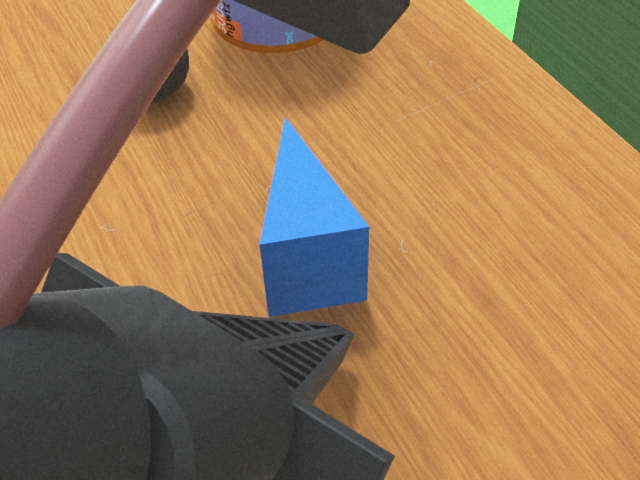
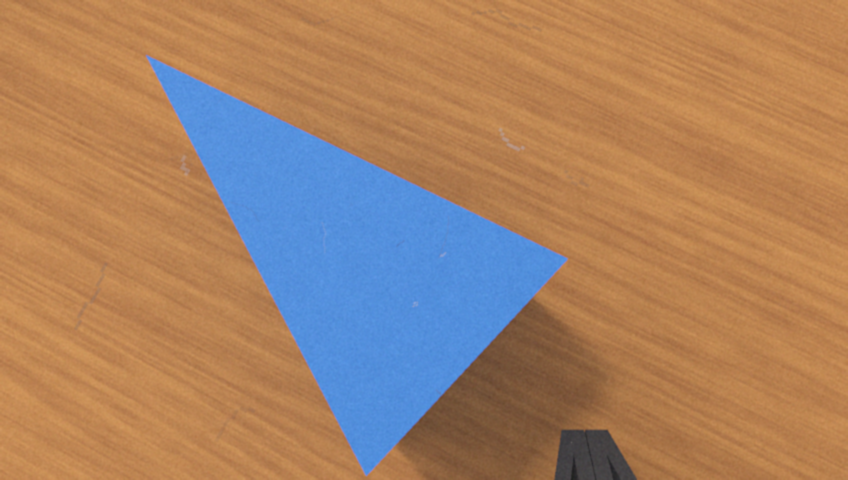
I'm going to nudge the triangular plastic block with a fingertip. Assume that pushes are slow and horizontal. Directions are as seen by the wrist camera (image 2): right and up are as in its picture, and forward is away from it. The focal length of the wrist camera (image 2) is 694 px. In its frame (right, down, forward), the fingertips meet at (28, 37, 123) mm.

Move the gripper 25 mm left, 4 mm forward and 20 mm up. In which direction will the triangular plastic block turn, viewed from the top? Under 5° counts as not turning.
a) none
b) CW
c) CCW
a

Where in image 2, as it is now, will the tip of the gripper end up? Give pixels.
(440, 336)

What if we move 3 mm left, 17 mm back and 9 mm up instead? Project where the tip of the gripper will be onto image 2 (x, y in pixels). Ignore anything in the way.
(585, 424)
